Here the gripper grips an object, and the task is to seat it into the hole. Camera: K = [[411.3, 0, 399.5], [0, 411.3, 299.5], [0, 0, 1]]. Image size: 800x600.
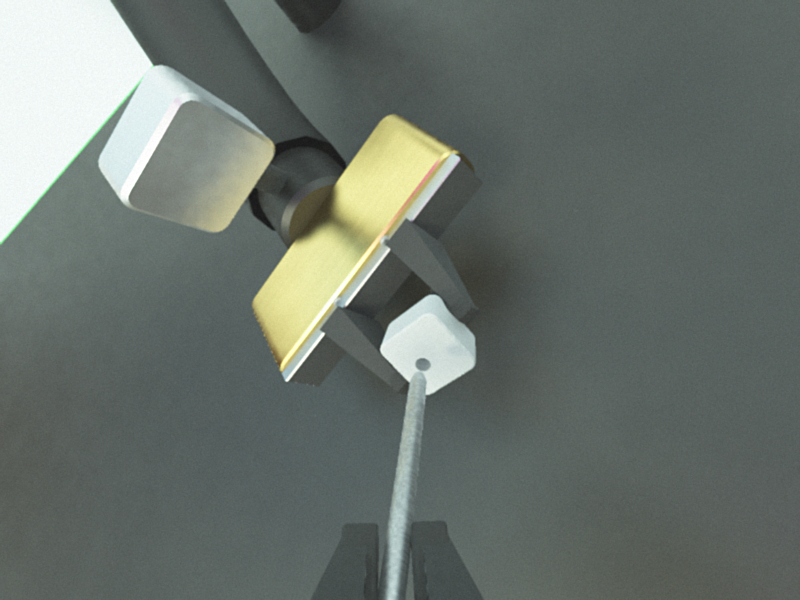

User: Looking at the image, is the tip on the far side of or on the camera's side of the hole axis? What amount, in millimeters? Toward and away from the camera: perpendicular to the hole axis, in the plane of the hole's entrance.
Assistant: Camera's side, 3 mm

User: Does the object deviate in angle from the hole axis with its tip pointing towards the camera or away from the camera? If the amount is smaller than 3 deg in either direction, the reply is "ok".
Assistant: ok

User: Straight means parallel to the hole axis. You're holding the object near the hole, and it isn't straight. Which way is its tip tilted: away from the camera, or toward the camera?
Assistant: toward

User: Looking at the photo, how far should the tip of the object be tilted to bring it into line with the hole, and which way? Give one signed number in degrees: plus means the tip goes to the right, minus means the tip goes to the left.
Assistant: 2°

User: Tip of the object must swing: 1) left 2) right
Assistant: 2

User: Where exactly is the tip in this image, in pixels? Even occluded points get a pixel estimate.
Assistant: [419, 375]

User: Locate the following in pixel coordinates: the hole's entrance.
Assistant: [422, 364]

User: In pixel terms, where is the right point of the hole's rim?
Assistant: [430, 366]

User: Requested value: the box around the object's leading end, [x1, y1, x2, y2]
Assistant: [413, 371, 424, 379]

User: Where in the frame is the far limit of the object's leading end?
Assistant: [418, 379]

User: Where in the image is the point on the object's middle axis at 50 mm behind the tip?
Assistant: [402, 513]

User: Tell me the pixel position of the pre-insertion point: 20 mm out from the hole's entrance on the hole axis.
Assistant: [416, 399]

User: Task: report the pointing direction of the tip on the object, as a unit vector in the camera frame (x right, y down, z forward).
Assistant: [0.12, -0.46, 0.88]

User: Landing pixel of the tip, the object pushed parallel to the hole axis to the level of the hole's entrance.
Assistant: [422, 356]

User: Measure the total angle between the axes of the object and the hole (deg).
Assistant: 3 deg
